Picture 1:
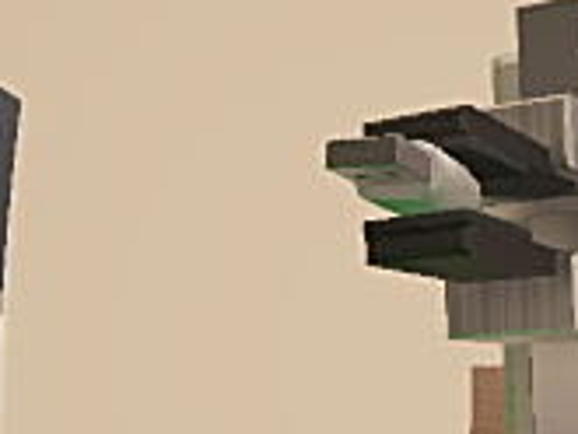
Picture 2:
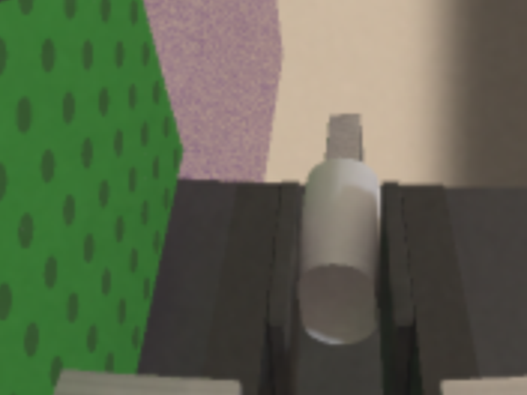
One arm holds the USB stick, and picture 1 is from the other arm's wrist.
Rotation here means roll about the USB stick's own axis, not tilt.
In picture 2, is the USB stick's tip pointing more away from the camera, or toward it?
away

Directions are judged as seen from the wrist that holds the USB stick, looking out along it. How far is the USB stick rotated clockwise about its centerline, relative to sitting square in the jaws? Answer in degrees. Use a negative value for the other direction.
-3.9

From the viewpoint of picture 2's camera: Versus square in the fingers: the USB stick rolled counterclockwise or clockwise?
counterclockwise

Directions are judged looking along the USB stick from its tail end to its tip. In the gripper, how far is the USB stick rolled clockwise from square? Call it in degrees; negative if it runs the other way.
-3.9

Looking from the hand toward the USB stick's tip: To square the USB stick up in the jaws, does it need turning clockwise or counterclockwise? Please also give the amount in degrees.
clockwise, 3.9°
